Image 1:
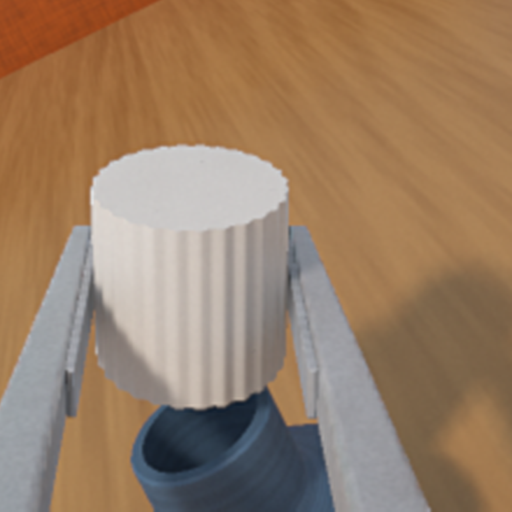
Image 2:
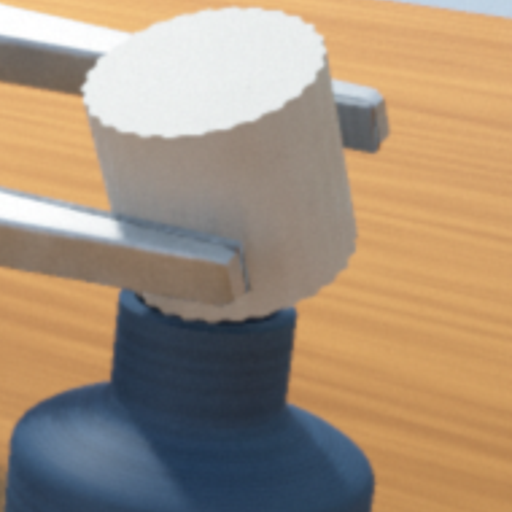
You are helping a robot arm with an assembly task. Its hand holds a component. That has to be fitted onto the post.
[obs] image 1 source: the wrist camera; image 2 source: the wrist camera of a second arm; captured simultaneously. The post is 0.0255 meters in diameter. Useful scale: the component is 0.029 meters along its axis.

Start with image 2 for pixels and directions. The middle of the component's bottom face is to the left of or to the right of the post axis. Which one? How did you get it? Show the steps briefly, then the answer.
Leading end at [240, 250], post at [207, 300]
Gap along the axis ≈ 9.6 mm
Pushed straight on, it lands at [232, 315]
Its miss has a component of 26.6 px right
Scale that way ≈ 7.16 px/mm
Offset = 26.6 / 7.16 = 3.7 mm
So: right
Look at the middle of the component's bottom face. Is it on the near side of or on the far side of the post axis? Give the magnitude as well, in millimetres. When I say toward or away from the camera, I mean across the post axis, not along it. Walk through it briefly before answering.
Image 2: leading end at [240, 250], post at [207, 300]
Image 1: leading end at [190, 346], post at [199, 424]
Let g be the gap along the axis, d the offset away from image 2's camera, and s the offset to the right in image 2
s ≈ 3.7 mm
In image 2 it looks 7.4 mm out along the axis: 0.95 g + 0.3 d = 7.4
In image 1 it looks 4.6 mm across the axis (right is positive): -0.97 d - 0.26 s = 4.6
Solving: g = 9.6 mm, d = -5.7 mm
So: near side, 5.7 mm
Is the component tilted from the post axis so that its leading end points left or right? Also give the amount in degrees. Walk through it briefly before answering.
Leading end at [240, 250]
20 mm back along its center line: [214, 129]
If it were straight, that would be at [256, 109]
The difference has a component of 39.1 px left
At about 7.55 px/mm, that's 39.1 / 7.55 = 5.2 mm
Its rear end leans asin(5.2 / 20) = 15° that way, so its leading end points right
So: right, 15°
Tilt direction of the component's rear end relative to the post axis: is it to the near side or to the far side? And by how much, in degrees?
near side, 20°
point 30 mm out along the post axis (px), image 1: [119, 268]
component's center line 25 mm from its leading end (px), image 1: [189, 209]
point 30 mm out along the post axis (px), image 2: [230, 95]
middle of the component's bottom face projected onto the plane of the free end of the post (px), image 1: [215, 394]
